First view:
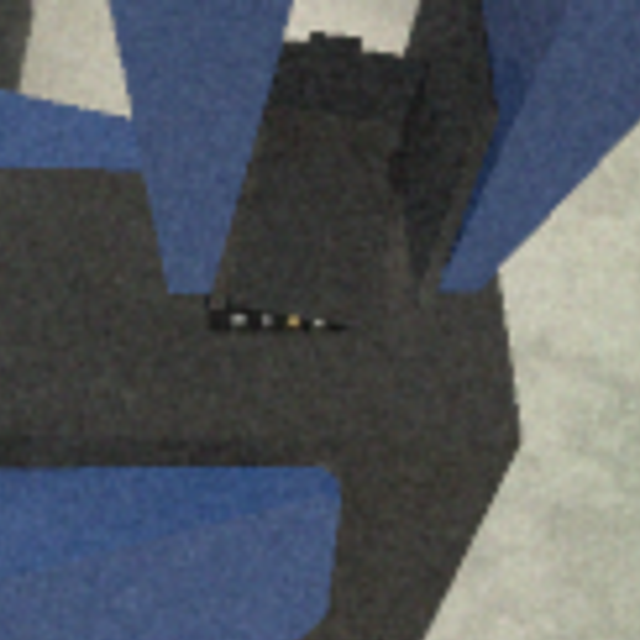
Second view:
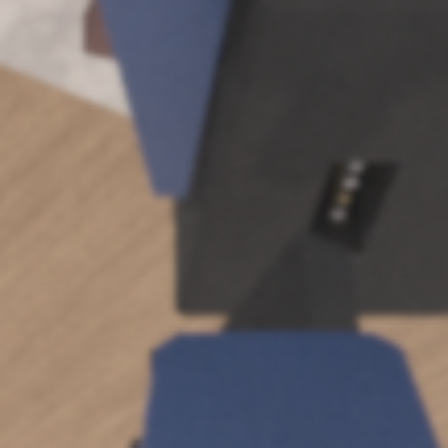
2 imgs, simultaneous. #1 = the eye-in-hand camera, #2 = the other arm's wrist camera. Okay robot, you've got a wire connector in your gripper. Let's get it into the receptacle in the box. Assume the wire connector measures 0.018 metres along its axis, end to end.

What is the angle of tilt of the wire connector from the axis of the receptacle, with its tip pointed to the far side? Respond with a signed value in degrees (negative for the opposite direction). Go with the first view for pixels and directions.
5
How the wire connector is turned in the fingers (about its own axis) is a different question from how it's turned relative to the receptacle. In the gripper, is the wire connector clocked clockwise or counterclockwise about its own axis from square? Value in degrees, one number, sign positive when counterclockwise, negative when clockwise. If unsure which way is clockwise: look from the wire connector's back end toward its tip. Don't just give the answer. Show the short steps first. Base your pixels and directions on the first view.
Across its tip, its midline runs from x=241, y=282 to x=395, y=309
Square in the fingers, that would run from x=236, y=310 to x=400, y=281
So it's rolled about 25° clockwise
So: -25
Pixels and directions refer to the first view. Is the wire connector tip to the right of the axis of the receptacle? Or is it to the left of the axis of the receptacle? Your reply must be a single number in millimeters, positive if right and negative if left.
2.0
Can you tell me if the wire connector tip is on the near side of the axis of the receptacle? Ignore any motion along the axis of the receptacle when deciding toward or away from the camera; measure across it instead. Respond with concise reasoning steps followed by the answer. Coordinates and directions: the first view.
The first view: tip at x=317, y=295, receptacle at x=284, y=304
The second view: tip at x=281, y=288, receptacle at x=347, y=209
Let g be the gap along the axis, d the offset away from the first view's camera, and s the offset to the right in the first view
s ≈ 2.0 mm
In the first view it looks 1.1 mm out along the axis: 0.71 g + 0.71 d - 0.01 s = 1.1
In the second view it looks -5.1 mm across the axis (right is positive): 0.83 d - 0.55 s = -5.1
Solving: g = 6.4 mm, d = -4.8 mm
So: yes
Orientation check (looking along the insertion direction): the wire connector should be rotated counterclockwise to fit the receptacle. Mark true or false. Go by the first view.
True
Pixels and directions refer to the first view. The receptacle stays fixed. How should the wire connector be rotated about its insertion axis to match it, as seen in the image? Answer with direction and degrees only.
counterclockwise 25 degrees
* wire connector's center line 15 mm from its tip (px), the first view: x=315, y=117
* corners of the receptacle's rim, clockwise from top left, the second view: x=332, y=162, x=401, y=162, x=362, y=252, x=299, y=252
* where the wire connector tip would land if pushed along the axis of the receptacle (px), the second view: x=278, y=212
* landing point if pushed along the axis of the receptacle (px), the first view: x=295, y=363
